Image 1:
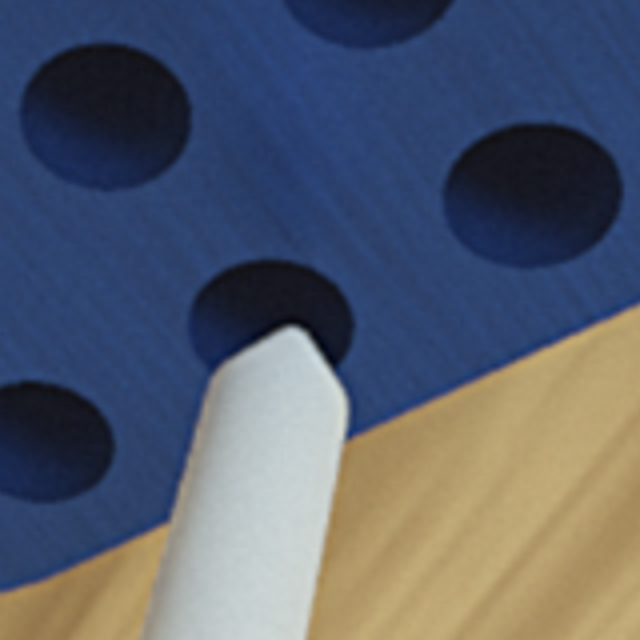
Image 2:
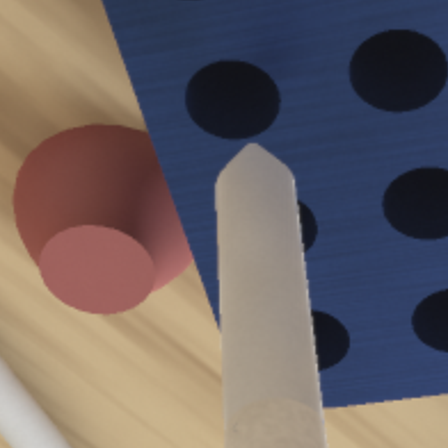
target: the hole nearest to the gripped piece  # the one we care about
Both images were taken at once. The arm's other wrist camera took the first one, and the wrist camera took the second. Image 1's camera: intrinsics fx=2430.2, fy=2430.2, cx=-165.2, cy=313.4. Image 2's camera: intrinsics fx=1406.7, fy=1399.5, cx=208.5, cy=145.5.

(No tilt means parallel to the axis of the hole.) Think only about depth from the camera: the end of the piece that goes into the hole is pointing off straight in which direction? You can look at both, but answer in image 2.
Away from the camera
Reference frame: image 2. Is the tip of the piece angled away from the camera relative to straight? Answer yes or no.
yes
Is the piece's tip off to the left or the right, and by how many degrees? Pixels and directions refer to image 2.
The left, 6°
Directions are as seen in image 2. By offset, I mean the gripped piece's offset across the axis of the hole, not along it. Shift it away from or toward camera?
Toward
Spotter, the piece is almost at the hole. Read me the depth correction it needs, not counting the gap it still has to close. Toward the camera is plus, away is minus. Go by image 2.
+2.4 mm
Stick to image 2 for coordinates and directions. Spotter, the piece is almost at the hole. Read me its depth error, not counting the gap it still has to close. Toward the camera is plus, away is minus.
-2.4 mm
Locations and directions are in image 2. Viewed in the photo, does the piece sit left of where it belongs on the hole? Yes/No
No
